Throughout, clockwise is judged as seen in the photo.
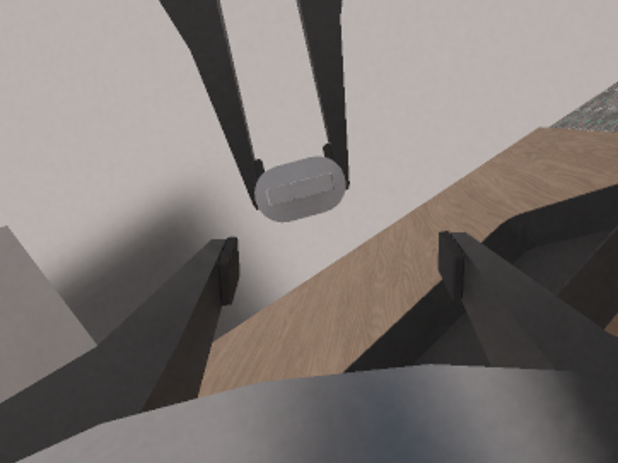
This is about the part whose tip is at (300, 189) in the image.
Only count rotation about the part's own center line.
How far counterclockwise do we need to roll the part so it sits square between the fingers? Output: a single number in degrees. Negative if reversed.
-3
